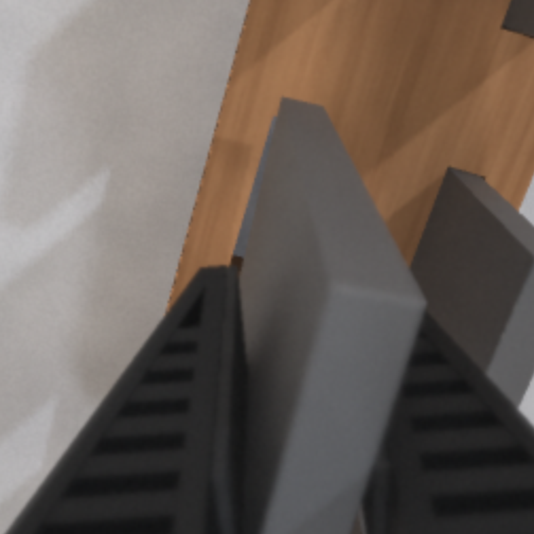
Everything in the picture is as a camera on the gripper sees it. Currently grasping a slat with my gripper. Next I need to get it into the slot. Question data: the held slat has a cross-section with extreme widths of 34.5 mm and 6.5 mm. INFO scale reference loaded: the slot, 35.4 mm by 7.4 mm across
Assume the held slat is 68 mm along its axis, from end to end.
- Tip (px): (277, 205)
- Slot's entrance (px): (265, 216)
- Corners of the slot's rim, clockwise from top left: (273, 115), (315, 127), (258, 308), (219, 299)
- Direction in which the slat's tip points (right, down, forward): [-0.08, -0.34, 0.94]
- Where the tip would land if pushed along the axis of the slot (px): (274, 185)
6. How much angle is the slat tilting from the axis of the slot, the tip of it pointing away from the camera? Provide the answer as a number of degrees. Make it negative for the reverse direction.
0
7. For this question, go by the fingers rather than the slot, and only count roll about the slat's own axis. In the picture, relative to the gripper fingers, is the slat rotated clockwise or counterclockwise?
It's rotated clockwise.
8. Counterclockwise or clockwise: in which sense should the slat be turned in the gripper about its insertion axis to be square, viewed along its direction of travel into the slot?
Counterclockwise
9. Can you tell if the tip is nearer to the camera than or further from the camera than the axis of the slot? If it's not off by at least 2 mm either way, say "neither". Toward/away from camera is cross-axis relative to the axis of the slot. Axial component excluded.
Nearer
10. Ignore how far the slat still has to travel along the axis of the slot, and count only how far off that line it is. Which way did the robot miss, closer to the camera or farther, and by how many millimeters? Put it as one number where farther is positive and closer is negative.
-5.7 mm
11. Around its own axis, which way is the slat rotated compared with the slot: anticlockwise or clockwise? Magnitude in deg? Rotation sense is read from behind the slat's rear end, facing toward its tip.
Anticlockwise, 3°
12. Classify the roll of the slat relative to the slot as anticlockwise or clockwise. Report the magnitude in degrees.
Anticlockwise, 3°
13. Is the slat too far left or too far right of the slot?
right
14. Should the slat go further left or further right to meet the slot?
left
